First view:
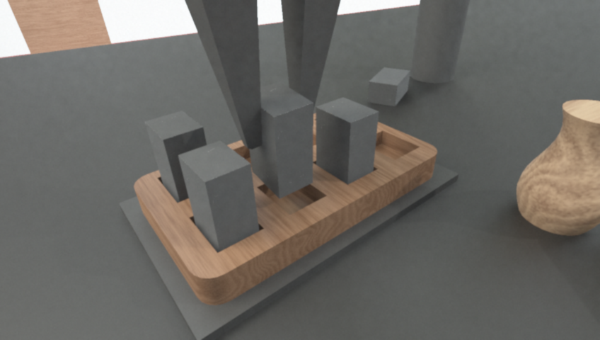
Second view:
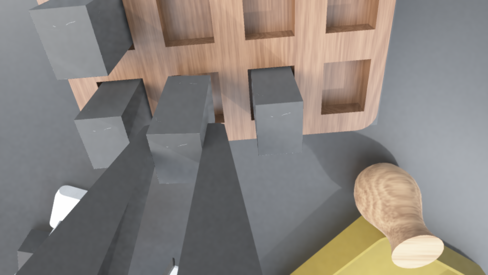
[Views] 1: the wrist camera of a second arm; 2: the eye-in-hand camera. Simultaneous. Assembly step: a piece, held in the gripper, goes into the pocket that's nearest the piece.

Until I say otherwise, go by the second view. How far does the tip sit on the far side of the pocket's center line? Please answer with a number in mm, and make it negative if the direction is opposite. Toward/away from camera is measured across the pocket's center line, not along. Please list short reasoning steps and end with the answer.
The second view: tip at [192, 99], pocket at [199, 100]
The first view: tip at [281, 177], pocket at [291, 191]
Let g be the gap along the axis, d the offset away from the second view's camera, and s the offset to the right in the second view
s ≈ -3.5 mm
In the second view it looks 0.0 mm out along the axis: 0.46 g + 0.89 d + 0.02 s = 0.0
In the first view it looks 7.9 mm out along the axis: 0.8 g - 0.57 d + 0.17 s = 7.9
Solving: g = 7.8 mm, d = -4.0 mm
Final answer: -4.0

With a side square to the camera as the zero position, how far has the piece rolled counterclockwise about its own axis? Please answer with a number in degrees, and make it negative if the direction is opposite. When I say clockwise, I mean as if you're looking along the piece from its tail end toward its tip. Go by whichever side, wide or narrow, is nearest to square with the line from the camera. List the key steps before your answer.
Across its tip, its midline runs from [172, 99] to [212, 98]
Square to the camera, that would run from [172, 94] to [212, 104]
So it's rolled about 18° counterclockwise
Final answer: 18

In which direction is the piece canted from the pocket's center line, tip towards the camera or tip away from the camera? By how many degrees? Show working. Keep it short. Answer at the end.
If it were straight, the piece would be seen about 28° from end-on
It's seen about 33° from end-on
Its tail end leans 33 - 28 = 5° away from the camera, so its tip points towards the camera
Final answer: towards, 5°

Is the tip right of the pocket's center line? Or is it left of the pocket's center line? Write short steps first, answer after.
Tip at [192, 99], pocket at [199, 100]
Gap along the axis ≈ 7.7 mm
Pushed straight in, it lands at [194, 92]
Its miss has a component of 6.6 px left
Scale that way ≈ 1.88 px/mm
Offset = 6.6 / 1.88 = 3.5 mm
Final answer: left

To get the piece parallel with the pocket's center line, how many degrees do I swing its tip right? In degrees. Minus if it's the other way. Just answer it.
-1

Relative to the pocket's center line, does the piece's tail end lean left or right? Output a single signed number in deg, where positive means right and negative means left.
-1
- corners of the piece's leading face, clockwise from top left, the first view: [252, 171], [283, 157], [312, 182], [279, 199]
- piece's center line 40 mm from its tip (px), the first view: [277, 110]
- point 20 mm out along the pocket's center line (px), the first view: [289, 159]
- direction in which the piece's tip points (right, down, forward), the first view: [0.02, 0.78, 0.62]
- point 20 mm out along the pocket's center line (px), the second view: [196, 118]
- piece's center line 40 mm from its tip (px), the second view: [180, 149]
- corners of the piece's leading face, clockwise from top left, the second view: [168, 76], [210, 74], [215, 120], [176, 120]
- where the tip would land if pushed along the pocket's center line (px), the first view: [282, 188]

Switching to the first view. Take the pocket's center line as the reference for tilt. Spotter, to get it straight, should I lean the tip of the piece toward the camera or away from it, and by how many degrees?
Toward the camera, 6°

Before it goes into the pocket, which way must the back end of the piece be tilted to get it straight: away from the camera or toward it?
The back end must be tilted 6° away from the camera.
